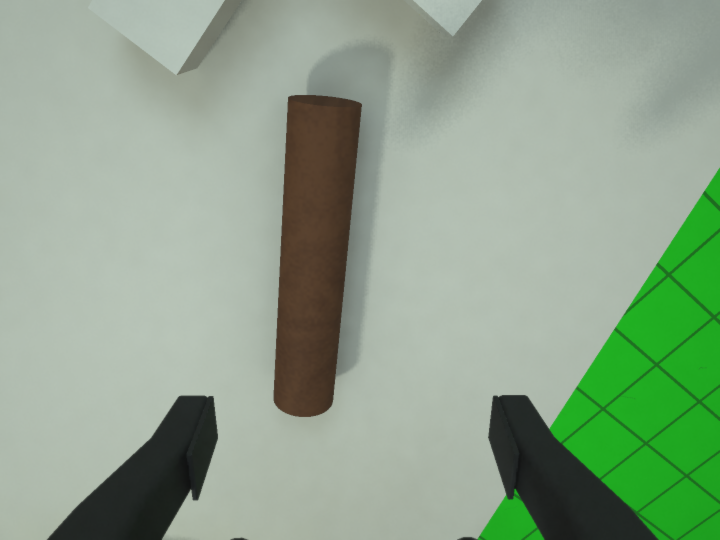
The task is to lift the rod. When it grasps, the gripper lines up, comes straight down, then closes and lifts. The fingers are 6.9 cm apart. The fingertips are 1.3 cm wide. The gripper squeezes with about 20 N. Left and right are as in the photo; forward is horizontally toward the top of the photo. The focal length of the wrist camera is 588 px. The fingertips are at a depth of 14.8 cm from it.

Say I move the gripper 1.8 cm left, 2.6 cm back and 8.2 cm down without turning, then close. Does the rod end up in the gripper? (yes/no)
yes

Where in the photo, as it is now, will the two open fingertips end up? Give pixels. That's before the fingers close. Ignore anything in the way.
(221, 342) and (395, 342)

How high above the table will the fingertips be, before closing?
0.6 cm
